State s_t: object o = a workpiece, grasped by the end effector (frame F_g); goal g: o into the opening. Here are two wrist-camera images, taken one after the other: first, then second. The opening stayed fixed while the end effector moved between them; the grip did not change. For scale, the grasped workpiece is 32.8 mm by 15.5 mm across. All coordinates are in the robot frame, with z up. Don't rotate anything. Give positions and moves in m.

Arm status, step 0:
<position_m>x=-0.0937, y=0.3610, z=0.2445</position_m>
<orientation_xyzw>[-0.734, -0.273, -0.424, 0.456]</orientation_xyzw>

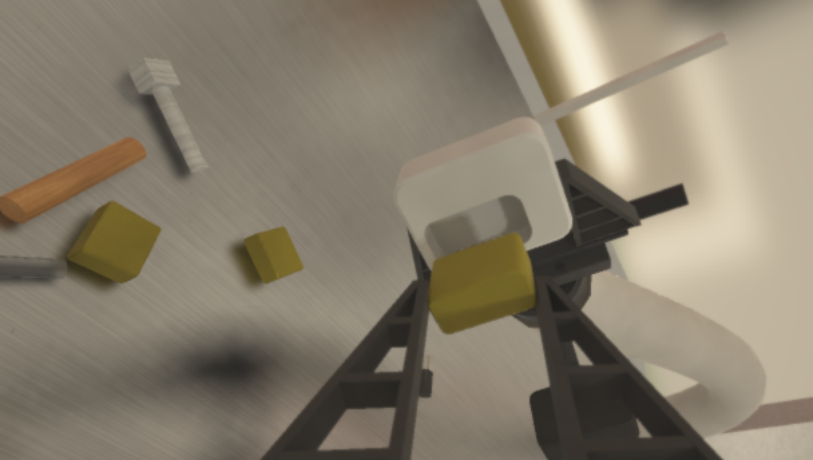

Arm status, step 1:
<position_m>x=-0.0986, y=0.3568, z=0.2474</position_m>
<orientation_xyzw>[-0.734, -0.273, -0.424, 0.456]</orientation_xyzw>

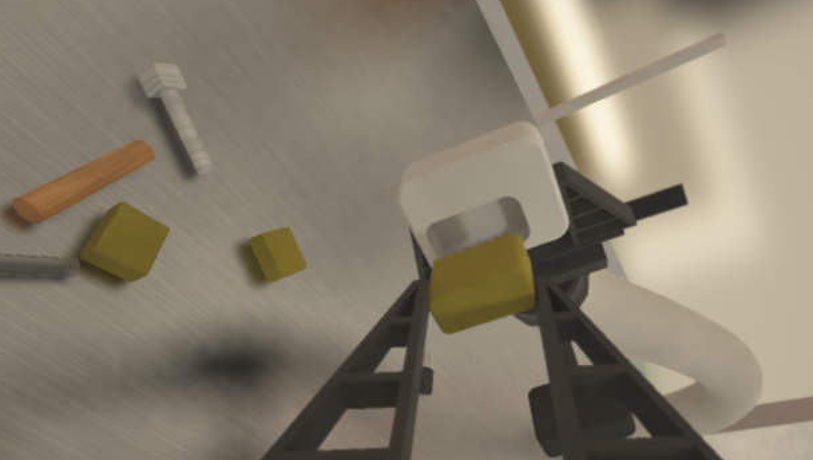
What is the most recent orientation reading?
[-0.734, -0.273, -0.424, 0.456]
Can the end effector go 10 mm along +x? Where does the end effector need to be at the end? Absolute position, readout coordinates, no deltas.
x=-0.0886, y=0.3568, z=0.2474
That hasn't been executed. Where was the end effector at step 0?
x=-0.0937, y=0.3610, z=0.2445
